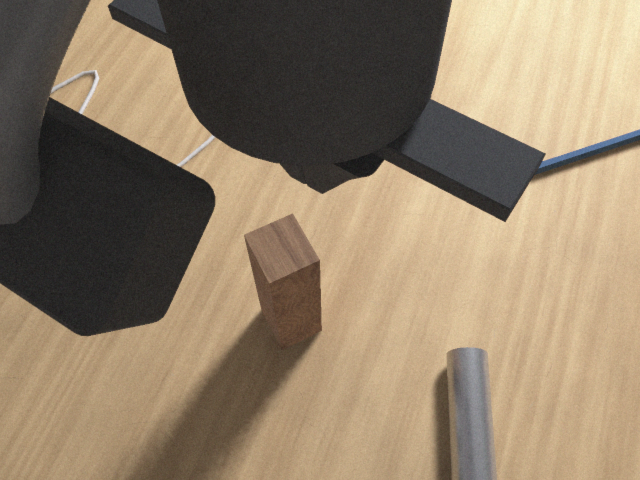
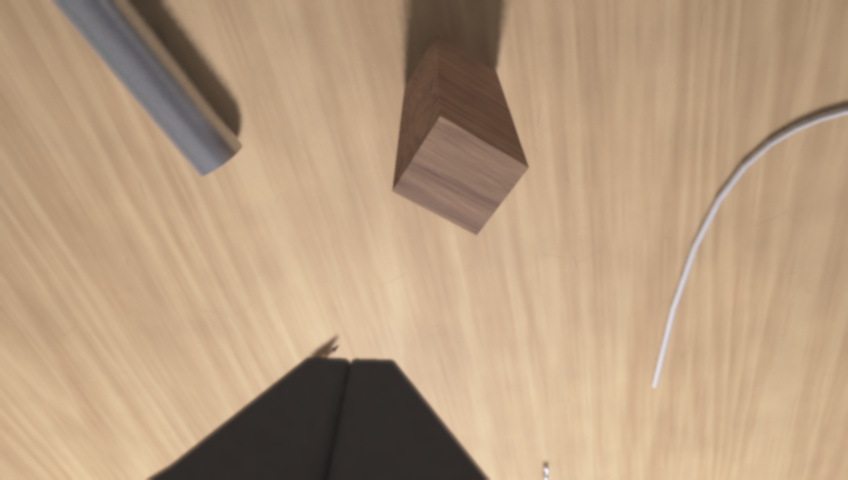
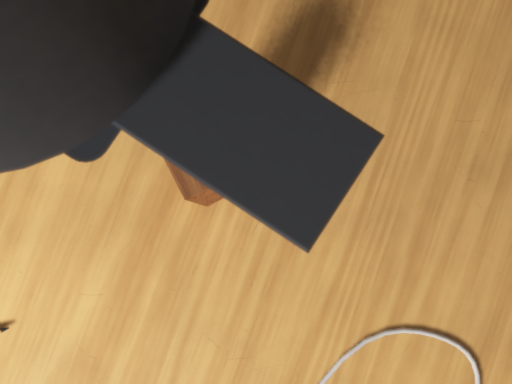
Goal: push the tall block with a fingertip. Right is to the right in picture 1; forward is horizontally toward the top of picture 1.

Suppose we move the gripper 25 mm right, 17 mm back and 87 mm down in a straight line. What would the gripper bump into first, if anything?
Nothing
